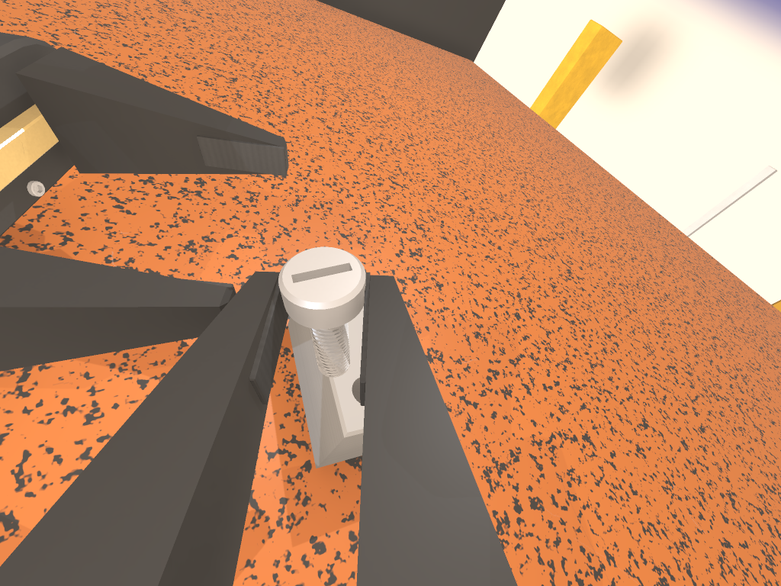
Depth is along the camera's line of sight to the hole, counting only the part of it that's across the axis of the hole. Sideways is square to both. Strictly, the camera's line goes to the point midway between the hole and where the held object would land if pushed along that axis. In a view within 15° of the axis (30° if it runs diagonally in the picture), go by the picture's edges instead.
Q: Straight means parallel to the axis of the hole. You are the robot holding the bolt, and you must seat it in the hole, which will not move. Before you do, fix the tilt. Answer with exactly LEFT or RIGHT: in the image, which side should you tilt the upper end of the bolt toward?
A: RIGHT
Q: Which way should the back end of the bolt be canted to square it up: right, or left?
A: It should be canted right.
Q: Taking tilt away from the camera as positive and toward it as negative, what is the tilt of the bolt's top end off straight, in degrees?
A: -10°
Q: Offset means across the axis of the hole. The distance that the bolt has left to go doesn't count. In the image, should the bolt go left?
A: No
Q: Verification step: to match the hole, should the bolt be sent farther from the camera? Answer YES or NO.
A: YES
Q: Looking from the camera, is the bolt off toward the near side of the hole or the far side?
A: Near side
